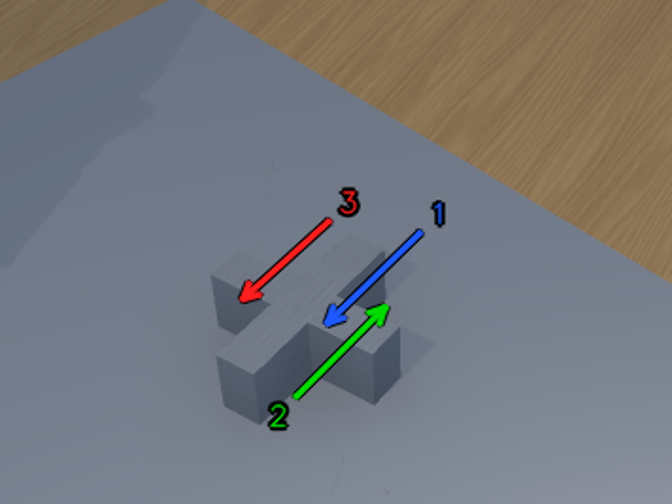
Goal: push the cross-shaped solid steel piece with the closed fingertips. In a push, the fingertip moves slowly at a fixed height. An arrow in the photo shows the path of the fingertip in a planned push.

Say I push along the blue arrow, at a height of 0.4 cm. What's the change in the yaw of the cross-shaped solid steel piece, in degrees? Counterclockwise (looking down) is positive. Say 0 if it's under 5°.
0
